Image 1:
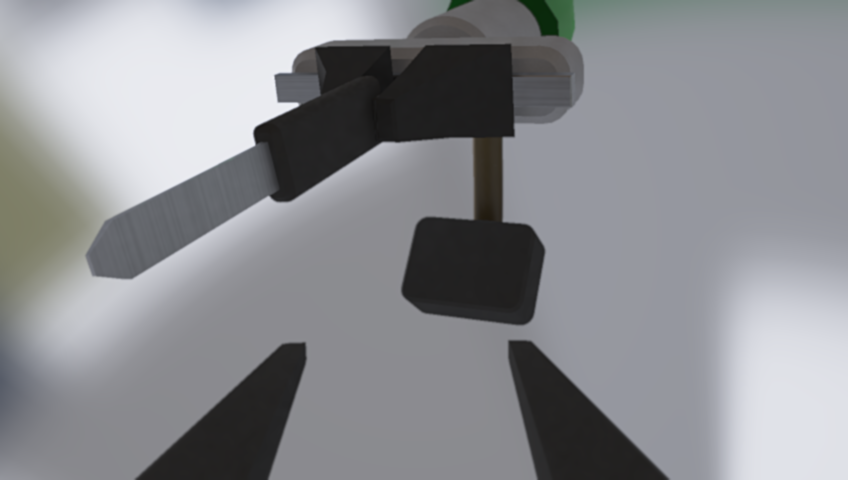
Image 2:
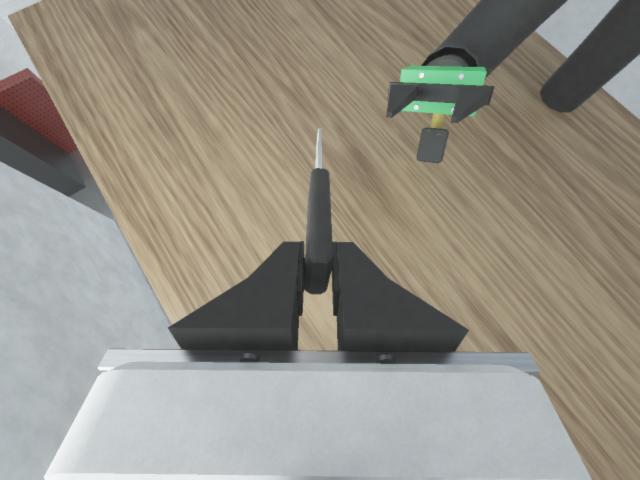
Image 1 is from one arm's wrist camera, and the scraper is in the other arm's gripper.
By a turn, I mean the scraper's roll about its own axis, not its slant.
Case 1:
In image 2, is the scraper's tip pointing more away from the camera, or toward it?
away
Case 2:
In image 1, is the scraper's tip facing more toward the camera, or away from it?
toward
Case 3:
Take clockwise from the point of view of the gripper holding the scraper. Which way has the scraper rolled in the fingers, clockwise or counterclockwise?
clockwise
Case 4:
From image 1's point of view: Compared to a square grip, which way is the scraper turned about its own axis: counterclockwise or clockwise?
counterclockwise
